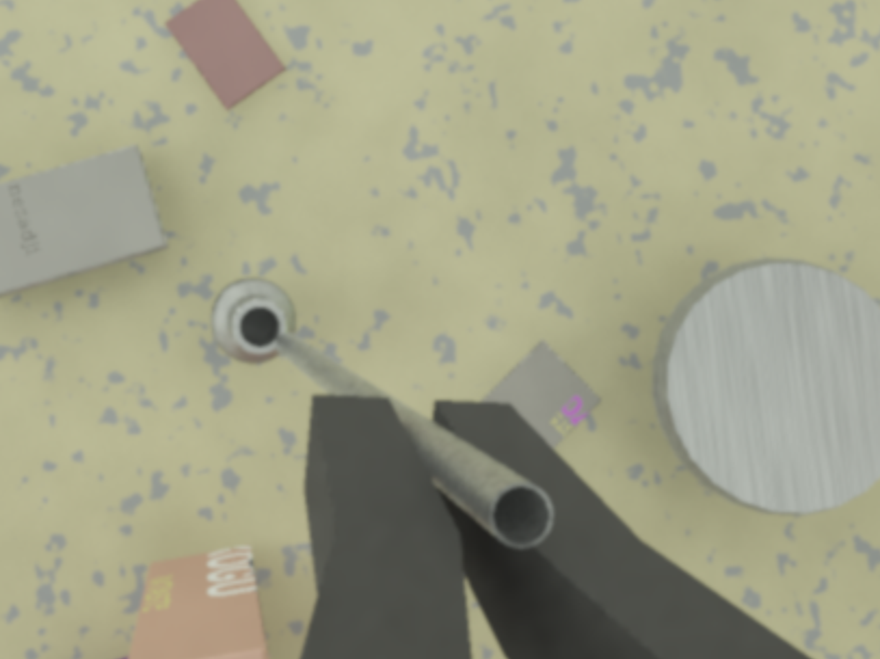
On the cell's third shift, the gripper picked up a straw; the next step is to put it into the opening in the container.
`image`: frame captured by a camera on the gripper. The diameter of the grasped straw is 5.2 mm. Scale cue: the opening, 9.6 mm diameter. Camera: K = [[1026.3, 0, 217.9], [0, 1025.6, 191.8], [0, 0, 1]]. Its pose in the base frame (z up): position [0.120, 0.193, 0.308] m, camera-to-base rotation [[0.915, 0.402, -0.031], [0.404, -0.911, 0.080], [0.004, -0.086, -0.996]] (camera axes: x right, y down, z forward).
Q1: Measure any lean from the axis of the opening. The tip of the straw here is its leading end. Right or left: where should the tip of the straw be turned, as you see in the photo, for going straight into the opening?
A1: right
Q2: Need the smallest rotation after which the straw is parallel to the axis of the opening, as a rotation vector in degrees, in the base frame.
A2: [0, -4, 0]
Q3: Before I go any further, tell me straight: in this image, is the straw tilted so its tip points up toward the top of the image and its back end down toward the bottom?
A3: Yes
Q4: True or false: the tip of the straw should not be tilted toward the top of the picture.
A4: True
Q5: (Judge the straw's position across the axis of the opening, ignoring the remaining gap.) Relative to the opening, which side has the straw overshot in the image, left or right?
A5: Right
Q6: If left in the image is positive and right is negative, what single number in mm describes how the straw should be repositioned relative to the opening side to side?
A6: +5.8 mm
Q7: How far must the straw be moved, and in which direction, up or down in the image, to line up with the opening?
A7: 3.5 mm up
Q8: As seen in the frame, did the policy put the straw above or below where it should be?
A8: Below
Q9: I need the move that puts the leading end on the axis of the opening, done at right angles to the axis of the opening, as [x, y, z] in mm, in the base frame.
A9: [-6.7, 0.9, 0.0]
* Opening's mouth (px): (259, 326)
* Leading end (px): (287, 344)
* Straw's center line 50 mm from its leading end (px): (323, 370)
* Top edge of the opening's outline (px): (259, 306)
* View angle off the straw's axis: 9°
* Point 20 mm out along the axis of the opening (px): (263, 331)
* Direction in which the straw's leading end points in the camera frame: [-0.06, 0.05, 1.00]
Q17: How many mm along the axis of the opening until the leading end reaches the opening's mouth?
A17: Unclear when looking along the axis: roughly 0 to 13 mm. A look from the side would help.
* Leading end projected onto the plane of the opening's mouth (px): (284, 342)
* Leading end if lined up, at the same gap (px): (261, 328)
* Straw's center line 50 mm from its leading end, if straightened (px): (307, 361)
